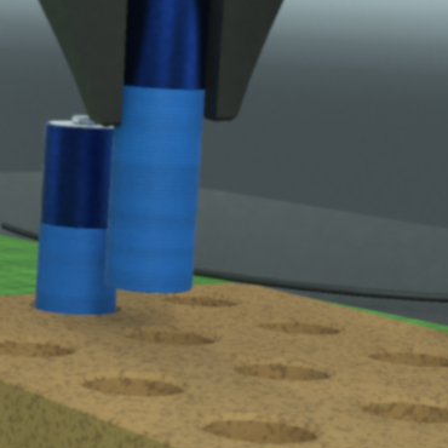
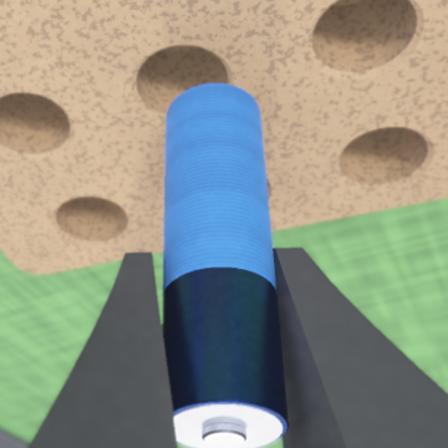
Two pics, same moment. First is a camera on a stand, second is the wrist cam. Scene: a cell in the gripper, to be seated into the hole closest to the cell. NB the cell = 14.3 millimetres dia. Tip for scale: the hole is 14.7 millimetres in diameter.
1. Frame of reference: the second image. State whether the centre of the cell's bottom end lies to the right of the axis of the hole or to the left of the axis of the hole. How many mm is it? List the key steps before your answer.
Tip at (212, 117), hole at (181, 86)
Gap along the axis ≈ 8.0 mm
Pushed straight in, it lands at (211, 82)
Its miss has a component of 29.5 px to the right
Scale that way ≈ 6.34 px/mm
Offset = 29.5 / 6.34 = 4.7 mm
So: Right, 4.7 mm
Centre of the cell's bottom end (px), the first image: (148, 287)
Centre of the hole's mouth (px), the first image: (170, 335)
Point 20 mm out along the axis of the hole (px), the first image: (178, 214)
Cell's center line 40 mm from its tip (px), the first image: (163, 40)
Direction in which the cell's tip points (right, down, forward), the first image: [-0.06, 0.99, 0.09]
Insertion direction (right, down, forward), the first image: [-0.06, 0.99, 0.09]
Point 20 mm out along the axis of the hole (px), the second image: (182, 180)
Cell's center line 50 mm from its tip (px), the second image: (223, 429)
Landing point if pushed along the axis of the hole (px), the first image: (145, 336)
